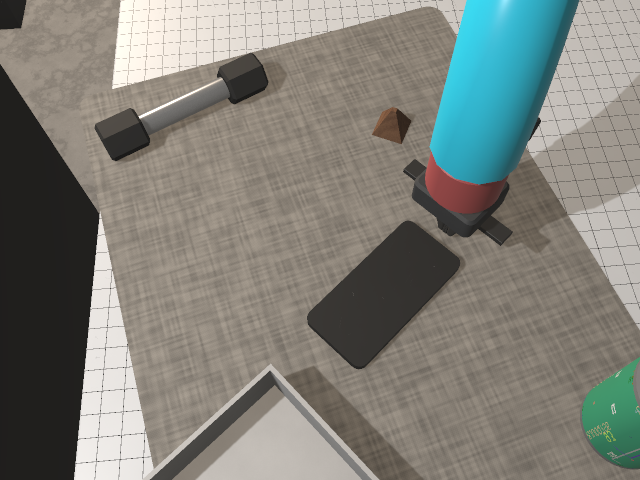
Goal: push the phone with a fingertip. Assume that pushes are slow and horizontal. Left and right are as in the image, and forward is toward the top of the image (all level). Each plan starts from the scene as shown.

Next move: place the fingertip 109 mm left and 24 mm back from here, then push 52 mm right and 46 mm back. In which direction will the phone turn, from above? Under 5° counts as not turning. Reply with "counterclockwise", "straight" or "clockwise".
straight

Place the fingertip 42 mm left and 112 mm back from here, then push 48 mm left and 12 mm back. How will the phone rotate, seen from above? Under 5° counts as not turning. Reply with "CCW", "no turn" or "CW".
CW

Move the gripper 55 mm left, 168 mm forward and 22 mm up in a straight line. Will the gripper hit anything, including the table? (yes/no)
yes

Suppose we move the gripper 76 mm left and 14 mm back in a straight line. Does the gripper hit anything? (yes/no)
yes

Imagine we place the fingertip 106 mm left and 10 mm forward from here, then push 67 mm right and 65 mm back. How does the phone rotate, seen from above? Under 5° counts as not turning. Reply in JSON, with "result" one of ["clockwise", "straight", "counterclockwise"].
{"result": "clockwise"}

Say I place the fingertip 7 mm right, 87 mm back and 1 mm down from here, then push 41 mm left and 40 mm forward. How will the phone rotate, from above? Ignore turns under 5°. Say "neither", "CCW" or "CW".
CCW

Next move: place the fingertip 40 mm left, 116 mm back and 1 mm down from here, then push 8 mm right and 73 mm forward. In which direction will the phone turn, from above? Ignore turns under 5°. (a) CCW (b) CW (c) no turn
a

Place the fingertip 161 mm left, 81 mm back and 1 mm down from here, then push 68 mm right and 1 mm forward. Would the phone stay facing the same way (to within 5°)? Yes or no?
No

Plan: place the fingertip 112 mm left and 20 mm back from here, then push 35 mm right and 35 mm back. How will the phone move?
It slides along with almost no turn.

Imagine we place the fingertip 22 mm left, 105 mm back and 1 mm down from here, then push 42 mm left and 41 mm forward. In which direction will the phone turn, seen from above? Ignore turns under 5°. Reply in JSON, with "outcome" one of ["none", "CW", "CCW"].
{"outcome": "none"}

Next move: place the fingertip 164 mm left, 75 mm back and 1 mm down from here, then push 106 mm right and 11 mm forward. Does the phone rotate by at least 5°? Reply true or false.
true

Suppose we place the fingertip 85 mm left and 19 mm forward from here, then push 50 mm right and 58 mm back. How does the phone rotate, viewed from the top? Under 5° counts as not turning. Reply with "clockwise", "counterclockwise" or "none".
clockwise

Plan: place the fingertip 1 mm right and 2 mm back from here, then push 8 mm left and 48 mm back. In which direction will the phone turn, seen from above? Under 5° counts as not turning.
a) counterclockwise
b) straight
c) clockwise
c

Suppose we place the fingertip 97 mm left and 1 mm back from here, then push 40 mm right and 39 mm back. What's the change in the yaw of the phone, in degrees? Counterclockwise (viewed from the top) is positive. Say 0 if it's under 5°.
-17
